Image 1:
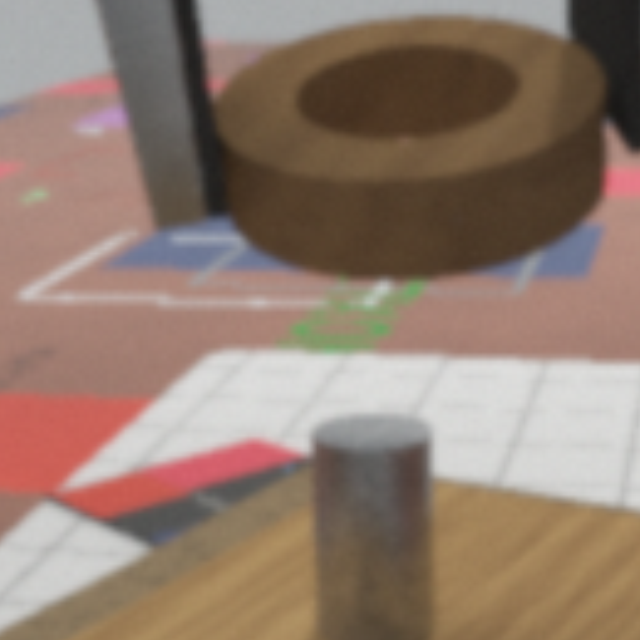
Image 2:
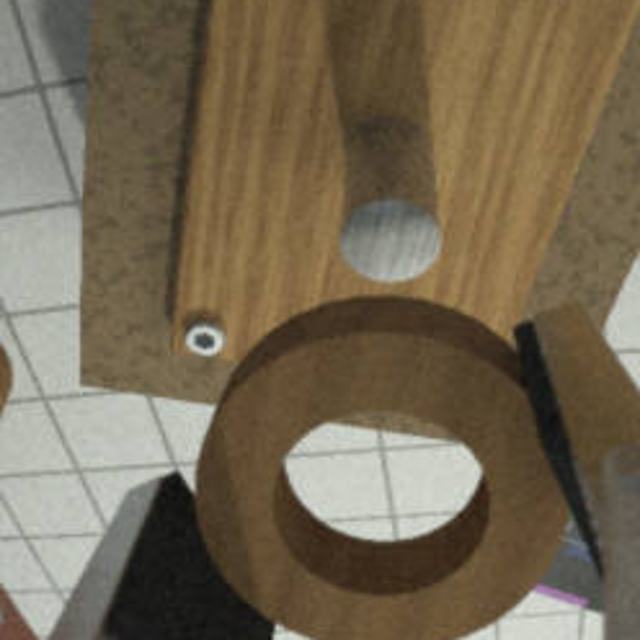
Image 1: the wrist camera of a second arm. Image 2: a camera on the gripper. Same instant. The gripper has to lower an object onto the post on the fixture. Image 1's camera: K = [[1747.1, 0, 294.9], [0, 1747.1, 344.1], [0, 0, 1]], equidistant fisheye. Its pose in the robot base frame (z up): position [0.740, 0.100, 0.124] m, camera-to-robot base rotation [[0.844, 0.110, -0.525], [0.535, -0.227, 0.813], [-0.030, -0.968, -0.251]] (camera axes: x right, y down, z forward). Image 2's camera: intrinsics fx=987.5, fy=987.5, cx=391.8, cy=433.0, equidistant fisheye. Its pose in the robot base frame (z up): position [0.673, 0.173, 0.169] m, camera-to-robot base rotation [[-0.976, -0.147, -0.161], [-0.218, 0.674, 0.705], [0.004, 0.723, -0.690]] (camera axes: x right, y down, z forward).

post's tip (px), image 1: (372, 430)
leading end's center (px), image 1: (416, 185)
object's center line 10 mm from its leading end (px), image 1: (408, 95)
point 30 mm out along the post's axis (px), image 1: (366, 121)
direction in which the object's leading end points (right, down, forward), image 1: [0.11, 0.84, 0.53]
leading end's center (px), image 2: (383, 457)
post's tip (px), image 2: (390, 242)
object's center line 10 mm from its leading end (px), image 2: (381, 505)
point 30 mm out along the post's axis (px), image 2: (391, 425)
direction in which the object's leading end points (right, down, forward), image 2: [0.02, -0.47, 0.88]
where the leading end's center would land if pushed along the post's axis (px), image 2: (384, 330)
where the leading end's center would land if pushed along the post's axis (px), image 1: (419, 392)
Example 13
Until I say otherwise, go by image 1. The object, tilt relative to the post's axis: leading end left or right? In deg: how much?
right, 4°
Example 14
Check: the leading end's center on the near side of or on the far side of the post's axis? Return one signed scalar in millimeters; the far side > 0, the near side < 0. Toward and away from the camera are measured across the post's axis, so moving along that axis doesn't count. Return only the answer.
+12.9
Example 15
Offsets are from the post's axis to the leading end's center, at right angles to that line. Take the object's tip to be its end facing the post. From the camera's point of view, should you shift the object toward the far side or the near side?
The near side
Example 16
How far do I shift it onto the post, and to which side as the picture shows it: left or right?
4.8 mm to the left
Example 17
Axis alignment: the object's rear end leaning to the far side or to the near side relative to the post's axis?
near side
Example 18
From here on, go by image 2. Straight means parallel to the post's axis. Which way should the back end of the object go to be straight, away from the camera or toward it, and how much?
Away from the camera, 18 degrees.
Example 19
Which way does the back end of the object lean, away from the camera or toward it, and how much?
Toward the camera, 18 degrees.
